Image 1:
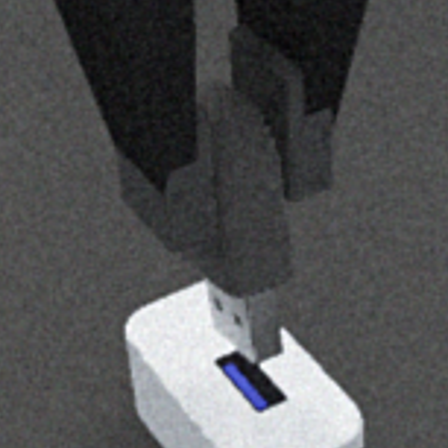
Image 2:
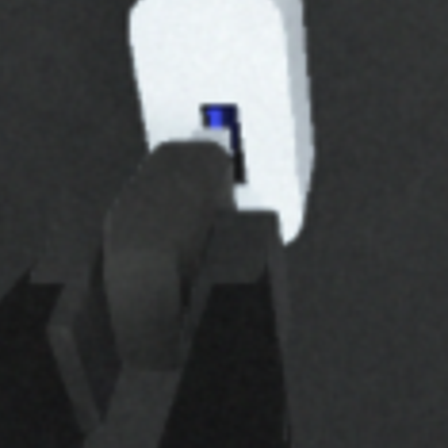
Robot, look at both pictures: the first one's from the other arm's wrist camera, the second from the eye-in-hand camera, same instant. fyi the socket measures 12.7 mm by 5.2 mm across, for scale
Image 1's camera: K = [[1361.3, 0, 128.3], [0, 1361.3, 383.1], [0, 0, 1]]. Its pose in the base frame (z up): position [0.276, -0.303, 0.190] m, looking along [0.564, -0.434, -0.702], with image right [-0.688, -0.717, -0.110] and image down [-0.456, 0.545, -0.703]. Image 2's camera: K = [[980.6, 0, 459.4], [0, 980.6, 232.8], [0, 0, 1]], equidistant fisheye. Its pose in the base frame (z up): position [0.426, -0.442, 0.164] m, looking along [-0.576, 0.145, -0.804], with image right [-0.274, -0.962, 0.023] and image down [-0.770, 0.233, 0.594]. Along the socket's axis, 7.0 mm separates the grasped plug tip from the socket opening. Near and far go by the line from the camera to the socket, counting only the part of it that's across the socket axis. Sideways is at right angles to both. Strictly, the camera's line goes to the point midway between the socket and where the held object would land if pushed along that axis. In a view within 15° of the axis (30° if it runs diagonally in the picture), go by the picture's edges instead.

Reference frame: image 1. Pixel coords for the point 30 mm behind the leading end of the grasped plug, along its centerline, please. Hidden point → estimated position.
(214, 139)
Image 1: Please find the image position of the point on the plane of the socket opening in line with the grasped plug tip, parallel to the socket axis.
(250, 378)
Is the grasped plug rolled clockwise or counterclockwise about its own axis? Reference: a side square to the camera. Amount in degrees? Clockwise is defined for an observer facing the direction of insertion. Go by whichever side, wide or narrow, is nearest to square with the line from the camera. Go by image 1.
Counterclockwise, 25 deg
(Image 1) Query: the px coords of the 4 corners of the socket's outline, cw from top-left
(211, 360), (242, 346), (290, 399), (258, 414)
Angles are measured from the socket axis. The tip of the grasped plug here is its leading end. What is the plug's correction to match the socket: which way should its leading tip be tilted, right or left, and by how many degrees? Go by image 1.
Left, 5 degrees
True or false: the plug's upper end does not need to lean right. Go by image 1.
false
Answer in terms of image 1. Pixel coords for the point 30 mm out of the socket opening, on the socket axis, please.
(238, 207)
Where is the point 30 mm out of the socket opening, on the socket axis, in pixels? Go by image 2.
(176, 292)
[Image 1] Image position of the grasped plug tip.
(248, 341)
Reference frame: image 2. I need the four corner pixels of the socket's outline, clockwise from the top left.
(198, 103), (237, 102), (248, 185), (211, 185)
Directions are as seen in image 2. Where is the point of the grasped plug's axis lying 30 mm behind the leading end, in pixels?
(159, 285)
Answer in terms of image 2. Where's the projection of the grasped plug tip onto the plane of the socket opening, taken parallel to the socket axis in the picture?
(225, 144)
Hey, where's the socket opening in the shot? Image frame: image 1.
(250, 379)
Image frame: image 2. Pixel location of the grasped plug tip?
(215, 173)
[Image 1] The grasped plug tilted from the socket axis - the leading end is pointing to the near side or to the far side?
Near side
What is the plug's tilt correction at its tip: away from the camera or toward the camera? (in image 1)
The tip needs 11° away from the camera.
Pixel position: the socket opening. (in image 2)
(224, 145)
